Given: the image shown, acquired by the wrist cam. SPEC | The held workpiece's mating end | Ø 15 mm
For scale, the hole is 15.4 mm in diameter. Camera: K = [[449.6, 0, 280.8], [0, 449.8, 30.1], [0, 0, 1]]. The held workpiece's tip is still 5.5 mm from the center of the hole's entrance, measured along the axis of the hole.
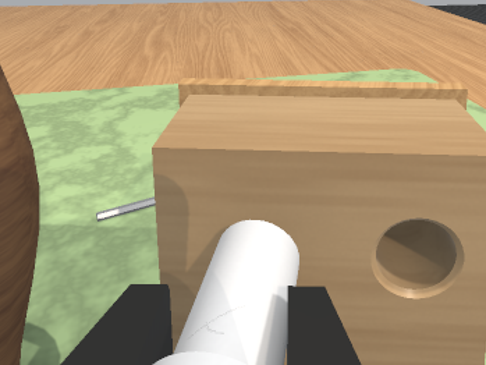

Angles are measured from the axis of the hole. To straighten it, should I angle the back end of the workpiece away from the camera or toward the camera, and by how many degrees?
Toward the camera, 2 degrees
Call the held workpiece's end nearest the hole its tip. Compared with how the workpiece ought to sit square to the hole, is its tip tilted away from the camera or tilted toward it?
Toward it
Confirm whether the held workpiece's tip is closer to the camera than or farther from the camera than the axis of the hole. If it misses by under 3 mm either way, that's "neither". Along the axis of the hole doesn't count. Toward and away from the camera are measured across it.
Closer
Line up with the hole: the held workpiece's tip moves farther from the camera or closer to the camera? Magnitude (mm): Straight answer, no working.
Farther, 8 mm
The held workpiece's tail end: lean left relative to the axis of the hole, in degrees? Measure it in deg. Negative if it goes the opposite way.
6
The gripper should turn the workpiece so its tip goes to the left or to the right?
So the tip goes to the left.
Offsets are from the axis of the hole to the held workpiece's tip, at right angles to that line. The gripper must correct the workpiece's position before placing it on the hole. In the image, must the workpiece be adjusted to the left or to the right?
To the right
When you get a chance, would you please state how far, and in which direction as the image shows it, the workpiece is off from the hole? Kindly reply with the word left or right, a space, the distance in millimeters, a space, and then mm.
left 29 mm
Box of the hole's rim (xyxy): [376, 223, 458, 293]
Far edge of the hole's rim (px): [419, 293]
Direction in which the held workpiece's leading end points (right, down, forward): [0.15, -0.25, 0.96]
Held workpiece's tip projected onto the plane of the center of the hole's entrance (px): [260, 235]
